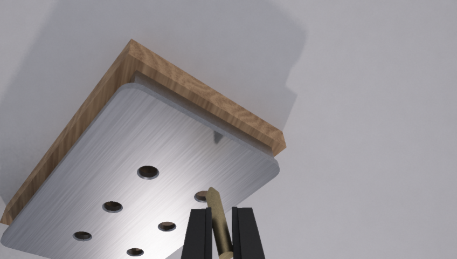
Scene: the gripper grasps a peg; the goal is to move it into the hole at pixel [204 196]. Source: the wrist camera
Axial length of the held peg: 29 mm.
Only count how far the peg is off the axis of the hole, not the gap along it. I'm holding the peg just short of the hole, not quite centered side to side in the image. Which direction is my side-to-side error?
Rightward.
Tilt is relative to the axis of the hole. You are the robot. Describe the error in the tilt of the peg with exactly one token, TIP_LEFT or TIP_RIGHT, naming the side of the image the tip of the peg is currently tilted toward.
TIP_LEFT
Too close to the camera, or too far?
Too close.
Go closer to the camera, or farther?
Farther.
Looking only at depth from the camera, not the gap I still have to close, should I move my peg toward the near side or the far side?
Toward the far side.
